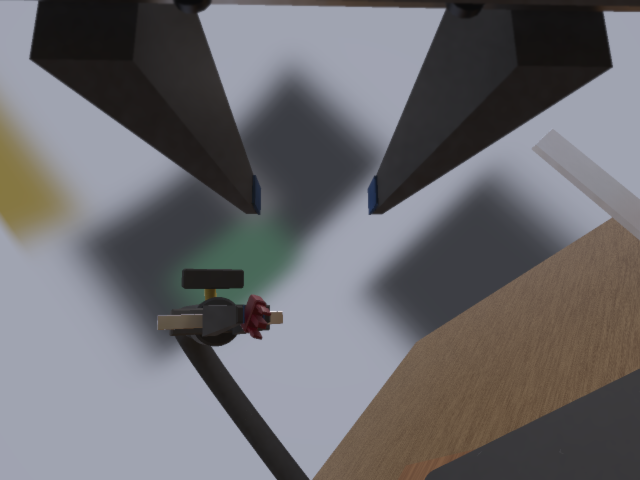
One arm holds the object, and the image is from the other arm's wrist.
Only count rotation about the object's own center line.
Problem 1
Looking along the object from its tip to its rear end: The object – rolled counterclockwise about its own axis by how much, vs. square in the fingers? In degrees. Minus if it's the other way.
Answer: -16
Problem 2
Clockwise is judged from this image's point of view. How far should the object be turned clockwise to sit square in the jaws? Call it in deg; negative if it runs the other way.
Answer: -16
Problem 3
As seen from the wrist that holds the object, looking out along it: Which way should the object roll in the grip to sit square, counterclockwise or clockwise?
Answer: Clockwise
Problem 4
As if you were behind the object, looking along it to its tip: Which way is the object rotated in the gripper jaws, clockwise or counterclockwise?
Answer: Counterclockwise
